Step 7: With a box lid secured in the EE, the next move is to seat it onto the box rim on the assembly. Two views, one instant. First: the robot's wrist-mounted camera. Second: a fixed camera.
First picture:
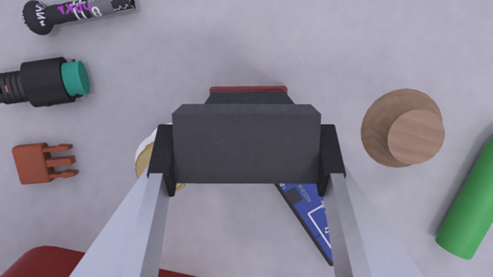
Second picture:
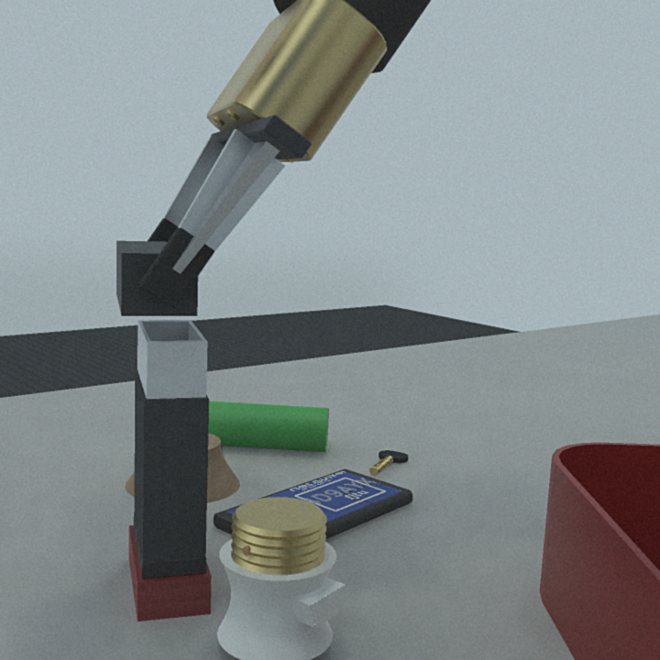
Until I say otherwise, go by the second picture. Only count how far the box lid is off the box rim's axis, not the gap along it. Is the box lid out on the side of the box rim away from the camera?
No
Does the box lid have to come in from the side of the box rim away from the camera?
No
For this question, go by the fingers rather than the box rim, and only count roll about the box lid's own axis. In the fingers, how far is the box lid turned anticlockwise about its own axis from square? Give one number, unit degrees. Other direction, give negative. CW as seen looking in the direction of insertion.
0
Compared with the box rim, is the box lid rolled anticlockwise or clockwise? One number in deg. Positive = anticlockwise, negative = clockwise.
-1
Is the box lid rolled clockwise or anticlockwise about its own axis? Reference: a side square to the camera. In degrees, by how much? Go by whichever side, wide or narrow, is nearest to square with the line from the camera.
anticlockwise, 4°
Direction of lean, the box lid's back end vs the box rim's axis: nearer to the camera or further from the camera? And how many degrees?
0°
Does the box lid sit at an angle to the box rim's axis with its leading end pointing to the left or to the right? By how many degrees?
0°
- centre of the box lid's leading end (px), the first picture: (246, 134)
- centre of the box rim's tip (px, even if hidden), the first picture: (249, 142)
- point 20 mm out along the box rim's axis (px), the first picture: (249, 156)
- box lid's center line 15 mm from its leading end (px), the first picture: (246, 144)
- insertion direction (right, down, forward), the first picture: [0.00, -0.26, 0.97]
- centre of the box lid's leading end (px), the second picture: (154, 305)
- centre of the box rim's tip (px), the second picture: (170, 330)
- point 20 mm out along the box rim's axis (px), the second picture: (171, 278)
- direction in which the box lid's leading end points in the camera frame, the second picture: [-0.04, 0.98, 0.17]
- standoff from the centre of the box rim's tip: 10 mm
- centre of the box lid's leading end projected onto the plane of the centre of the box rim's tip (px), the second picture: (154, 331)
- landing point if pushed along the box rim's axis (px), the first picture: (246, 129)
